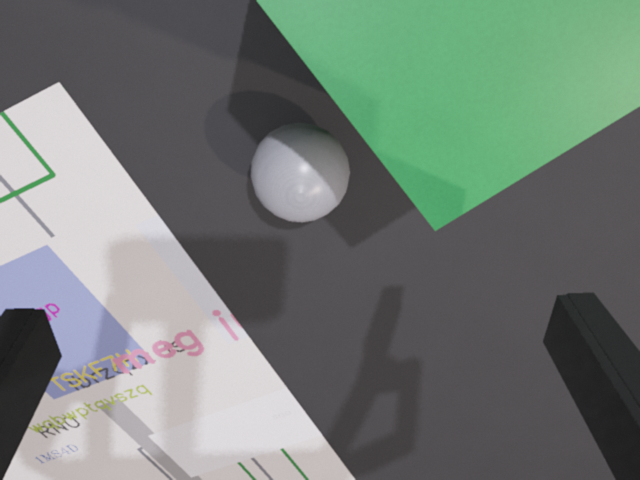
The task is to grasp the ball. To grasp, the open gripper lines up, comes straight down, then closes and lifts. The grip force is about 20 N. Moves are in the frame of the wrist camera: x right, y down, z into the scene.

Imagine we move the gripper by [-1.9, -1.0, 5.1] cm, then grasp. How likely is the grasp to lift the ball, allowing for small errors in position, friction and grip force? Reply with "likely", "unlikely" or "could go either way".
unlikely

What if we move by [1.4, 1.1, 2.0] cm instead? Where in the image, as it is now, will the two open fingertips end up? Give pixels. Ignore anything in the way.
[163, 369] and [575, 356]

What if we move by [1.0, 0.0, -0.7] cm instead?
[93, 338] and [621, 323]
